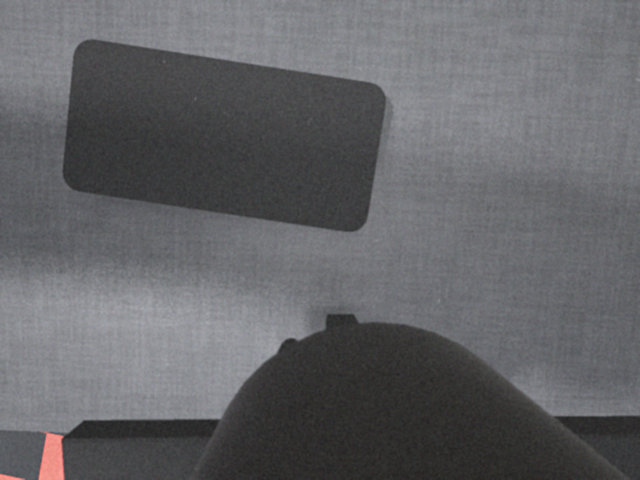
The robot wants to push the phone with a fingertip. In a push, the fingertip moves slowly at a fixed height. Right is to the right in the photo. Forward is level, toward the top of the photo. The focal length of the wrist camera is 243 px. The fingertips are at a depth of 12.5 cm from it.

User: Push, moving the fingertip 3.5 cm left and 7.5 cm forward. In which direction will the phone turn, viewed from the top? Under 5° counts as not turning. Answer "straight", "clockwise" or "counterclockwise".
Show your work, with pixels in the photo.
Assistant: The push goes from (340, 324) to (270, 178).
In the photo, it goes mostly up.
The center of mass is at (226, 141).
The push's line passes right of the center of mass.
Pushing up, right of the center of mass, turns it counterclockwise.
Answer: counterclockwise
